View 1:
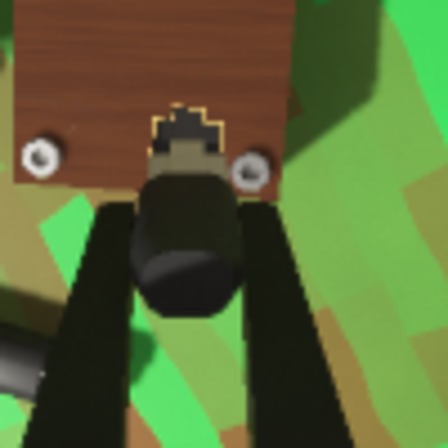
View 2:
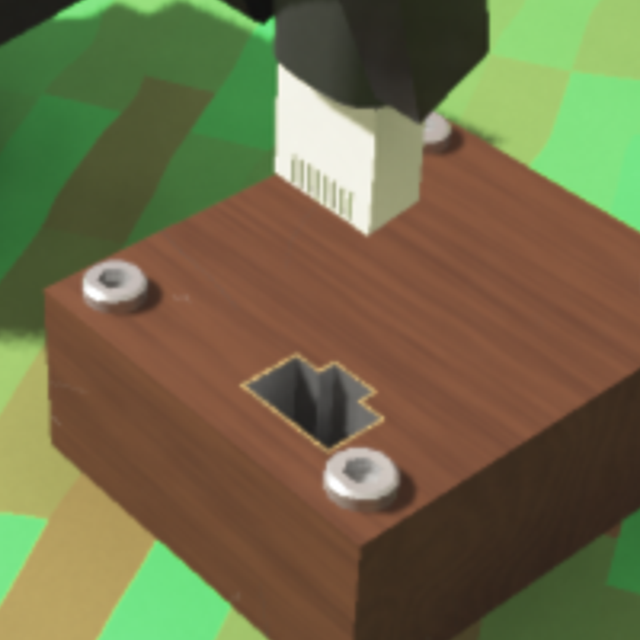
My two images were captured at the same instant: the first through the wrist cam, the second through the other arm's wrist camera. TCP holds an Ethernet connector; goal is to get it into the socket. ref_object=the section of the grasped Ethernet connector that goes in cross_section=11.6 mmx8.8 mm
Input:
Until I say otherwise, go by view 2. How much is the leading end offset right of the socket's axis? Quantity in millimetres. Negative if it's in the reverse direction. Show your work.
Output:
Leading end at (346,188), socket at (311,402)
Gap along the axis ≈ 27.1 mm
Pushed straight in, it lands at (332,409)
Its miss has a component of 20.6 px right
Scale that way ≈ 10.13 px/mm
Offset = 20.6 / 10.13 = 2.0 mm
So: 2.0
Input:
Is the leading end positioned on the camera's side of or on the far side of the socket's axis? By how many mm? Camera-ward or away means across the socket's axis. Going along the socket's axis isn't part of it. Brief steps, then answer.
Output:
View 2: leading end at (346,188), socket at (311,402)
View 1: leading end at (187,174), socket at (187,140)
Let g be the gap along the axis, d the offset away from view 2's camera, and s the offset to the right in view 2
s ≈ 2.0 mm
In view 2 it looks 19.7 mm out along the axis: 0.75 g + 0.67 d = 19.7
In view 1 it looks 1.7 mm across the axis (right is positive): -0.87 d + 0.5 s = 1.7
Solving: g = 27.0 mm, d = -0.8 mm
So: 0.8 mm to the camera's side
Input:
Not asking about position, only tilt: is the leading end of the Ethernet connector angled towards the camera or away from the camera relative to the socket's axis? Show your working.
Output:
If it were straight, the Ethernet connector would be seen about 54° from end-on
It's seen about 48° from end-on
Its back end leans 54 - 48 = 6° towards the camera, so its leading end points away from the camera
So: Away
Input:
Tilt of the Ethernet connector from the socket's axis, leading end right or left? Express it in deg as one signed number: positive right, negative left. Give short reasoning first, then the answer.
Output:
Leading end at (346,188)
10 mm back along its center line: (350,104)
If it were straight, that would be at (351,97)
The difference has a component of 0.4 px left
At about 11.4 px/mm, that's 0.4 / 11.4 = 0.0 mm
Its back end leans asin(0.0 / 10) = 0° that way
So: 0
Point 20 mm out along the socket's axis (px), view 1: (178,167)
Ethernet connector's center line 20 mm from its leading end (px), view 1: (187,222)
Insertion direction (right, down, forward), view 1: [0.07, -0.29, 0.95]
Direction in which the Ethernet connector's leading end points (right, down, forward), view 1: [0.00, -0.38, 0.93]
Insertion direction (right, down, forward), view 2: [0.03, 0.83, 0.56]
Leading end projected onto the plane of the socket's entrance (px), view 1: (198,136)
